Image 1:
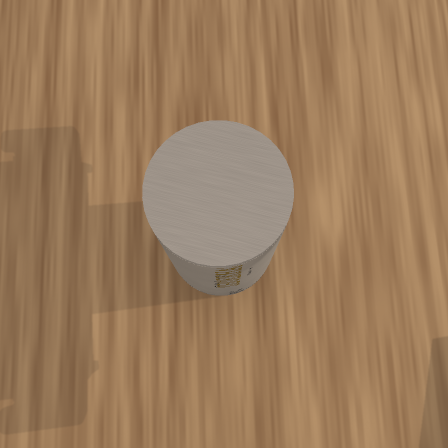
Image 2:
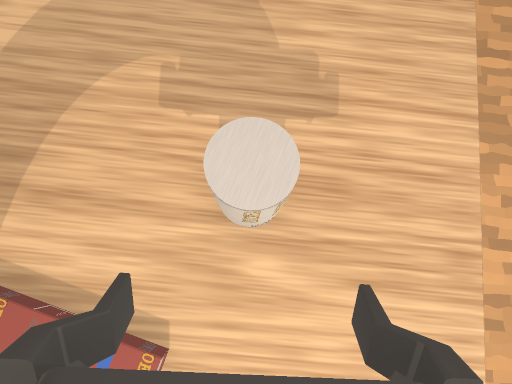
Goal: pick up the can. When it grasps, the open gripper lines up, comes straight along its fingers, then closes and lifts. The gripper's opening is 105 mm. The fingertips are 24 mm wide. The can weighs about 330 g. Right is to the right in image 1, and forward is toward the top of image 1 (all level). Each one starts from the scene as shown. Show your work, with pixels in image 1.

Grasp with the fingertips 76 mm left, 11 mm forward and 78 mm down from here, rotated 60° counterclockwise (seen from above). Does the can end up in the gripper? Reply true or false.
Open fingertips: [136, 121] and [337, 210]
Their height above the table: 103 mm
Way in: clear.
The fingers overlap it by 22 mm from their tips.
Width at the pads: 61 mm
Once gripped, the pads press on it about 15° from head-on.
Weight: about 330 g
Center of mass: [220, 222]
The pads can hold that.
Answer: true

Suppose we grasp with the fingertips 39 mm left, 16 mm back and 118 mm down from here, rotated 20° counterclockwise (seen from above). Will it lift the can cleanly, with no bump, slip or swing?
Open fingertips: [260, 153] and [349, 329]
Their height above the table: 64 mm
Way in: clear.
The fingers overlap it by 11 mm from their tips.
They only catch its edge, so the first finger pushes it aside.
Answer: No.

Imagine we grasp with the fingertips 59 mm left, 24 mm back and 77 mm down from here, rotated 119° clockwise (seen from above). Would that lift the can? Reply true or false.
Open fingertips: [169, 193] and [381, 284]
Their height above the table: 104 mm
Way in: a finger hits the can at [147, 217].
Answer: false

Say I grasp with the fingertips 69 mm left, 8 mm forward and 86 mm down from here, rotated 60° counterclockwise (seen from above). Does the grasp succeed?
Open fingertips: [152, 134] and [349, 221]
Their height above the table: 96 mm
Way in: clear.
The fingers overlap it by 29 mm from their tips.
Width at the pads: 61 mm
Once gripped, the pads press on it about 20° from head-on.
Weight: about 330 g
Center of mass: [220, 222]
The pads can hold that.
Answer: Yes.
